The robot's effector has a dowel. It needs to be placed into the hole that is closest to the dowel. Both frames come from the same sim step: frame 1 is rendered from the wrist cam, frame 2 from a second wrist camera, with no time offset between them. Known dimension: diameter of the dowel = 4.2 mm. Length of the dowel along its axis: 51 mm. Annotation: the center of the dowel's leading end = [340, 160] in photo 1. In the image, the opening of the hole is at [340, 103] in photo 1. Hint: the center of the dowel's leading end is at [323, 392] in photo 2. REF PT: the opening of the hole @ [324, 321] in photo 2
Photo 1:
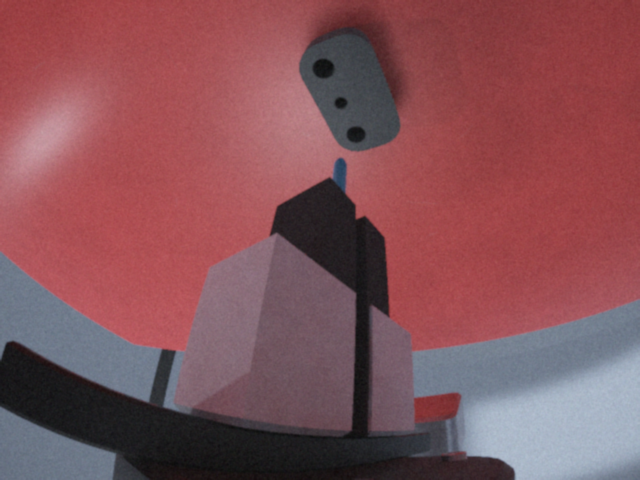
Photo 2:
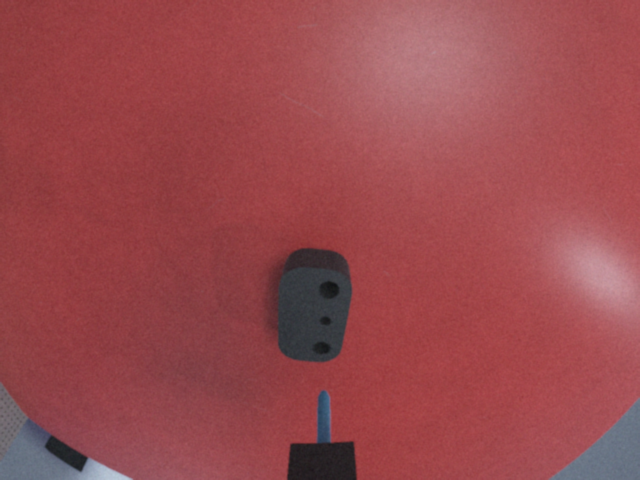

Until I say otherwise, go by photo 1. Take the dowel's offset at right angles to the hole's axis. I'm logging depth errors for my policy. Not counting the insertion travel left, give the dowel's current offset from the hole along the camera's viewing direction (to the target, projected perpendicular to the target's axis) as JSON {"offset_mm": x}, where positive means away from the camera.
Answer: {"offset_mm": 1.4}
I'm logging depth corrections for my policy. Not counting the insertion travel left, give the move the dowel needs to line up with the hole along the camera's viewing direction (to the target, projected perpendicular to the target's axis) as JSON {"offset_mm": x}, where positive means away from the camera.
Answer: {"offset_mm": -1.4}
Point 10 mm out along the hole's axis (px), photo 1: [340, 113]
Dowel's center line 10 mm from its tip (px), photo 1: [339, 180]
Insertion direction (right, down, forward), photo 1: [0.06, -0.78, 0.62]
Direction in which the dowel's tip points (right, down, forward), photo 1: [0.08, -0.78, 0.62]
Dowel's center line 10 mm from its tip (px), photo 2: [323, 416]
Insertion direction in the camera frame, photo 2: [0.00, -0.39, 0.92]
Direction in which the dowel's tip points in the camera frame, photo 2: [-0.01, -0.40, 0.92]
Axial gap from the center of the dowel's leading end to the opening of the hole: 41.4 mm
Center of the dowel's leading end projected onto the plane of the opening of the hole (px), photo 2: [324, 318]
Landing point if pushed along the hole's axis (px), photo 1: [343, 106]
